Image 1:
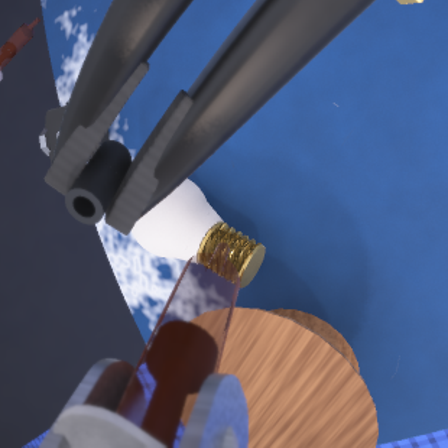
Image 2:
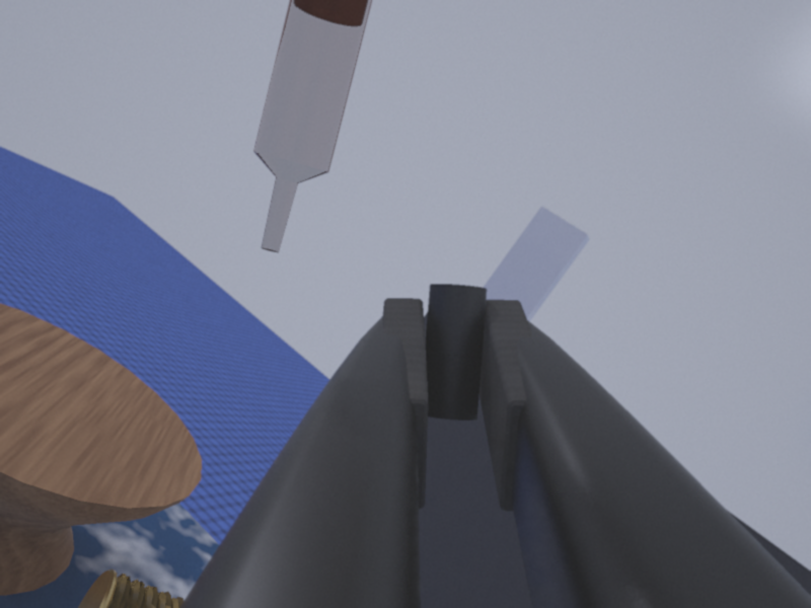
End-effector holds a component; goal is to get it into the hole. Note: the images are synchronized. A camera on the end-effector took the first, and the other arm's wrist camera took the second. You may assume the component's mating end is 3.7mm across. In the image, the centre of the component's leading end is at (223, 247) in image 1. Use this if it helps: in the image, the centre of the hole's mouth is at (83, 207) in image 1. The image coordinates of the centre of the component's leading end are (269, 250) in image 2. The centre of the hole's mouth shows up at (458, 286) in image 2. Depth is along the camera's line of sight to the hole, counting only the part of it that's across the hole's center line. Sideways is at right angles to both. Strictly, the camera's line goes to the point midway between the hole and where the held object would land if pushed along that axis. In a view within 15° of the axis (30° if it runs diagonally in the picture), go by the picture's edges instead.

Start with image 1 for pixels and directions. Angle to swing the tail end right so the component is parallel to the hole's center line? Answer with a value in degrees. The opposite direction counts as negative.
8

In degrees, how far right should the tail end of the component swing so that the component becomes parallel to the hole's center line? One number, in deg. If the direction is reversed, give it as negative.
8

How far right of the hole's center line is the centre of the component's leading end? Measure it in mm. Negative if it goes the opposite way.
35.1

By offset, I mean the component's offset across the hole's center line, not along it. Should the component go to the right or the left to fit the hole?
It should go to the left.

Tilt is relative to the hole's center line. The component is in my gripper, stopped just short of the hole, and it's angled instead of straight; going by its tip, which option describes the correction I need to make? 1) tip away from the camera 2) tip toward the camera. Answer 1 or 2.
2

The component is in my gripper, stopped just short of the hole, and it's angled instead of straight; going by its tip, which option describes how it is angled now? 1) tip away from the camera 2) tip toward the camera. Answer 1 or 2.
1
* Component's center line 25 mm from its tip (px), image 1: (201, 305)
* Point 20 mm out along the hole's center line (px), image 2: (466, 180)
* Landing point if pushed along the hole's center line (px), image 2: (268, 263)
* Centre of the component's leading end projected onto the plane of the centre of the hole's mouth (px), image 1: (224, 241)

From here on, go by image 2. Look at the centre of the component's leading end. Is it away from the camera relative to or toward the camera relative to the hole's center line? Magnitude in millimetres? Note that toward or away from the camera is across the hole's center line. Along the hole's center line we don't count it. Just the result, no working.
14.9 mm toward

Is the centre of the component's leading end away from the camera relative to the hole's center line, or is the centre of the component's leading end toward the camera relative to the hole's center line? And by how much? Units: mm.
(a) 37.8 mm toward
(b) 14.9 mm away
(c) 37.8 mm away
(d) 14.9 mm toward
d
